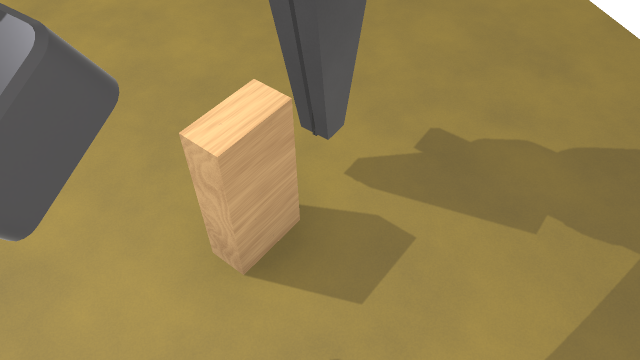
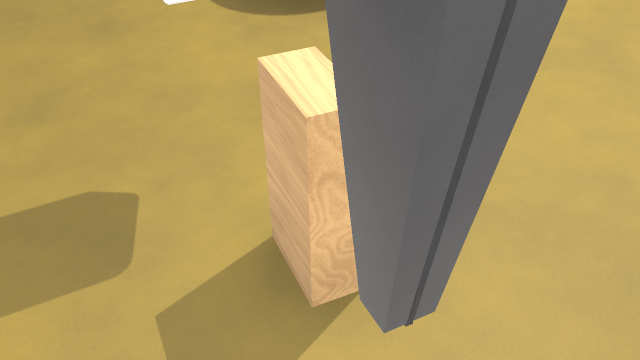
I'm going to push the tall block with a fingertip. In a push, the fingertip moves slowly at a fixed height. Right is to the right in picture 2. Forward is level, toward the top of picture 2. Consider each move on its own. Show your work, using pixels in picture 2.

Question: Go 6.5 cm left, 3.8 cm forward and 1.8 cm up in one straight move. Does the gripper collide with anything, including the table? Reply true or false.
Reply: Path of the gripper's tip: (396, 308) to (175, 176)
Height above the table: 2.9 cm to 4.7 cm
After 2.5 cm, a finger hits the tall block at (329, 112).
Answer: true

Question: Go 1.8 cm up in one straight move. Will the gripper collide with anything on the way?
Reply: Path of the gripper's tip: (396, 308) to (401, 261)
Height above the table: 2.9 cm to 4.7 cm
Nothing is in the way.
Answer: No.

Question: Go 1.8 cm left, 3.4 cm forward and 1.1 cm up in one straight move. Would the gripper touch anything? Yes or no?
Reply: Path of the gripper's tip: (396, 308) to (330, 198)
Height above the table: 2.9 cm to 4.0 cm
After 2.2 cm, a finger hits the tall block at (371, 101).
Answer: Yes

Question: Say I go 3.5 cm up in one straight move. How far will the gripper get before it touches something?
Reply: Path of the gripper's tip: (396, 308) to (406, 213)
Height above the table: 2.9 cm to 6.4 cm
Nothing is in the way.
Answer: All the way
